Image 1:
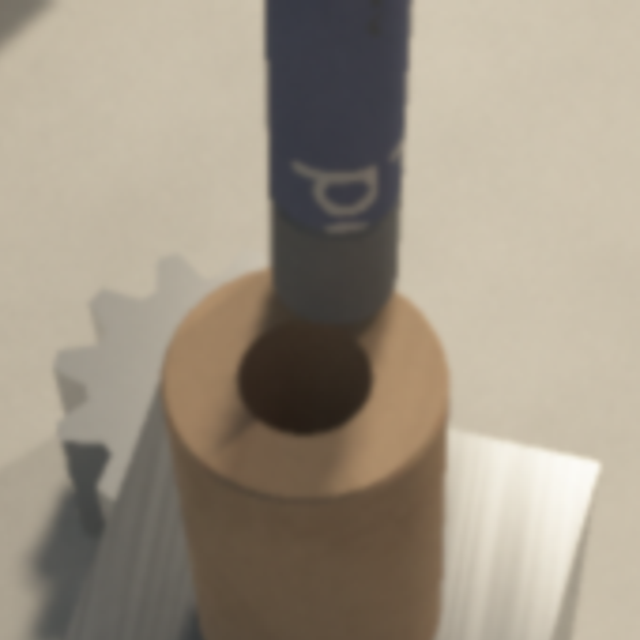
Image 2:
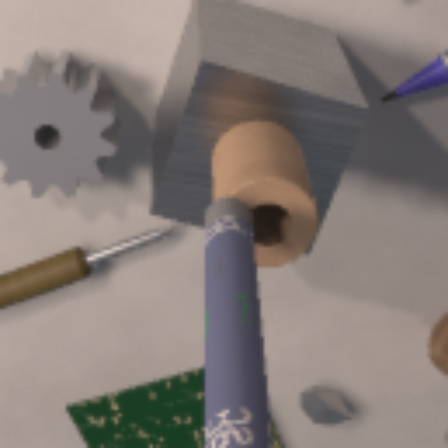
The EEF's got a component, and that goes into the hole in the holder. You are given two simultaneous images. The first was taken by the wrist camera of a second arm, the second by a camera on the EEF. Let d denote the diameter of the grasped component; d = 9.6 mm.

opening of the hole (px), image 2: (268, 224)
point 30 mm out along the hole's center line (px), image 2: (281, 304)
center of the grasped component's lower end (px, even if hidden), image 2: (228, 215)
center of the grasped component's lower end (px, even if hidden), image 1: (334, 282)
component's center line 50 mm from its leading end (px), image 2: (234, 350)
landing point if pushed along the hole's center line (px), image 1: (334, 285)
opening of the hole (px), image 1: (305, 378)
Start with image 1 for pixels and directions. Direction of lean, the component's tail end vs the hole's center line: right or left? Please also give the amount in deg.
right, 2.4°
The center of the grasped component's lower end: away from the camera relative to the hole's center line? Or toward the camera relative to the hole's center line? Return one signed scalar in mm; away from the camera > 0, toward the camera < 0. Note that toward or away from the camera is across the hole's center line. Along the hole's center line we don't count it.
8.3
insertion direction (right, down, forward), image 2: [-0.04, -0.40, 0.91]
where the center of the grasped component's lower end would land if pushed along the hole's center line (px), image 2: (228, 215)
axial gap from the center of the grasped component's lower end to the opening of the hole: 0.3 mm
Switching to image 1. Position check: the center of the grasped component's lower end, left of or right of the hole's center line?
right
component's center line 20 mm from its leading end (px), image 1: (337, 65)
